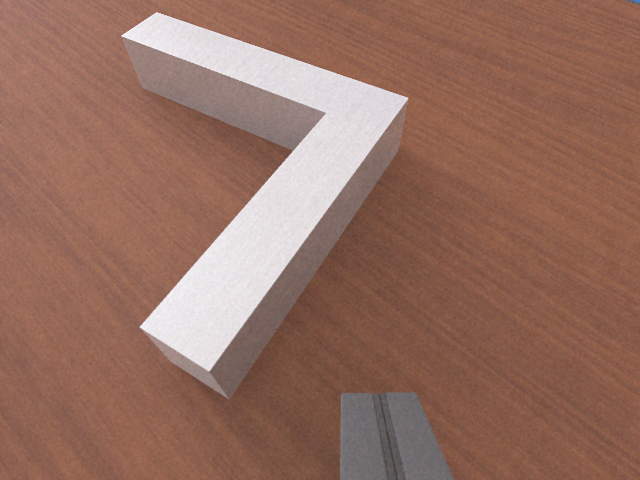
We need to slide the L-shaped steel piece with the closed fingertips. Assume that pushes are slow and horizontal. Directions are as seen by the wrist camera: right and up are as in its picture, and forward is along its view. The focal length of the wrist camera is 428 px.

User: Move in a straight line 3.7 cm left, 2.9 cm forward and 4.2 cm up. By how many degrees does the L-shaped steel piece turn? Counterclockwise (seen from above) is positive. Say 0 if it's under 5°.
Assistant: -14

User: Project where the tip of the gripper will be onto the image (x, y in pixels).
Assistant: (257, 267)

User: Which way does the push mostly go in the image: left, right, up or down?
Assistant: up
